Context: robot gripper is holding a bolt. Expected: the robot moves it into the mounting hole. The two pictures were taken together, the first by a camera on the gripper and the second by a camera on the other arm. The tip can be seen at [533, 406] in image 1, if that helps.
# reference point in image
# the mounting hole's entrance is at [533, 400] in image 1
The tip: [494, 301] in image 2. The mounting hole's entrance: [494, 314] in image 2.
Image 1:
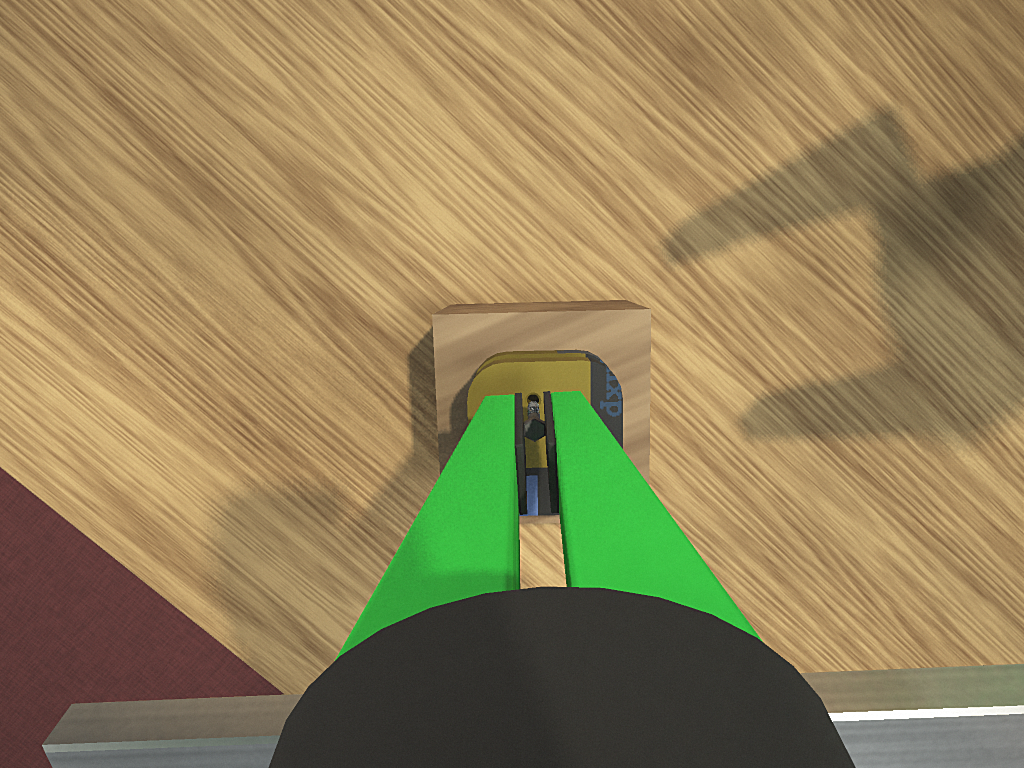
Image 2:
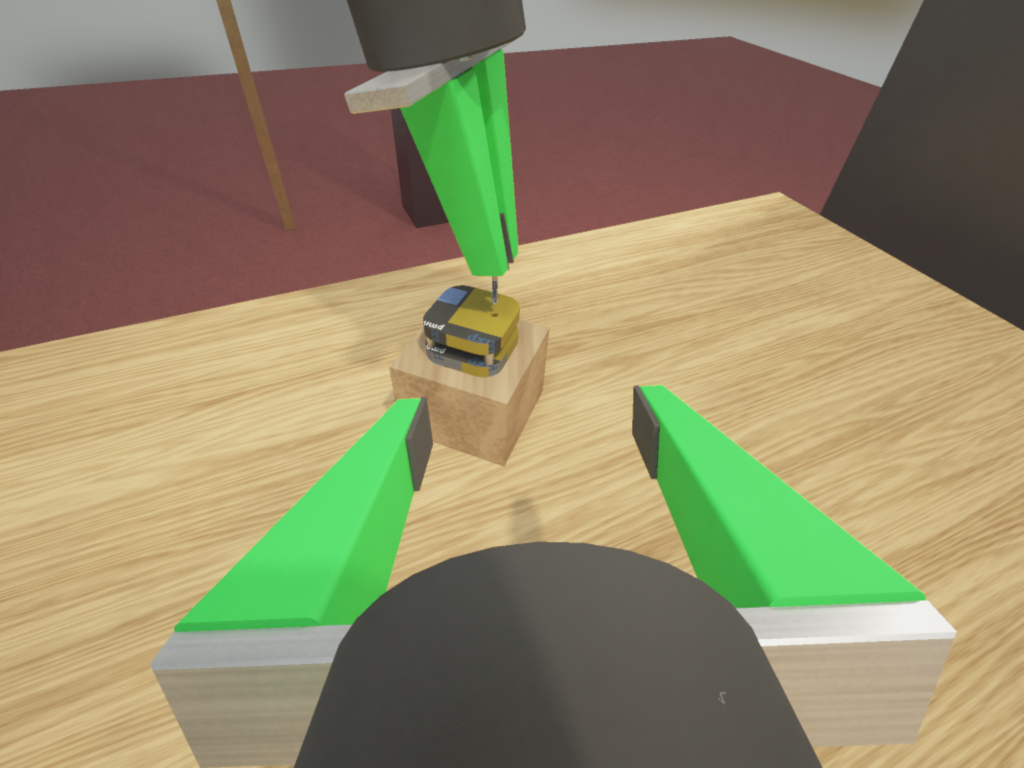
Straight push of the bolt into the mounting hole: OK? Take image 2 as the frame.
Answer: Yes. It's lined up and straight, so slide it straight in.
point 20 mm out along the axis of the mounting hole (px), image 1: [533, 417]
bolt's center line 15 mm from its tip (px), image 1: [534, 420]
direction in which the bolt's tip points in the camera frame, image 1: [0.02, -0.18, 0.98]
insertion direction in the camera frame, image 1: [0.02, -0.18, 0.98]
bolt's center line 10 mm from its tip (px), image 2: [494, 285]
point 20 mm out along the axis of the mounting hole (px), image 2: [494, 281]
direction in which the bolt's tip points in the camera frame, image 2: [-0.04, 0.71, 0.71]
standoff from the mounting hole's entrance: 7.9 mm
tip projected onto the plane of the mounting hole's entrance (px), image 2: [494, 314]
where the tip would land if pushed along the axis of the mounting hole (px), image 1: [532, 400]
